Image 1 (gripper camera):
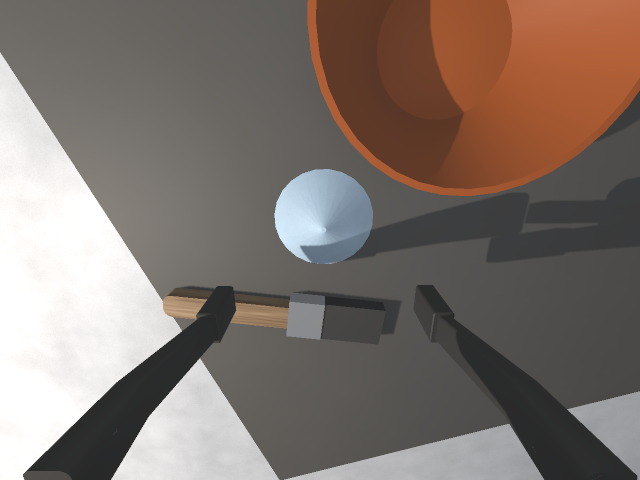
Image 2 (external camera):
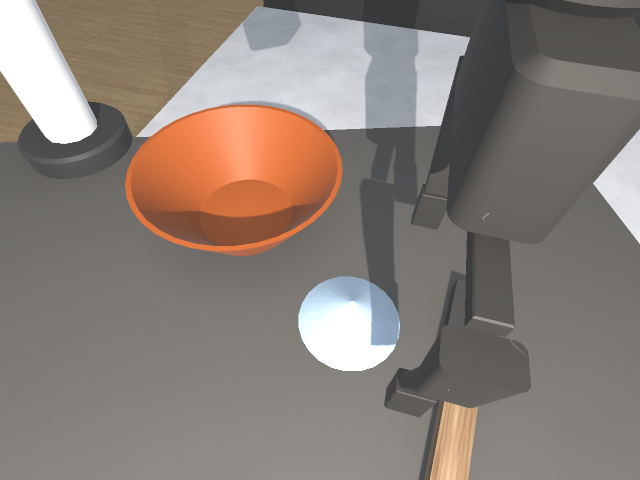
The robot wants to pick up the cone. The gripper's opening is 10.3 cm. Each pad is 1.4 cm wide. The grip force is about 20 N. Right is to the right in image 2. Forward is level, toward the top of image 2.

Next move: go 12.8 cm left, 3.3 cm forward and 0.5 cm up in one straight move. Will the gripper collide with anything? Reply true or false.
true
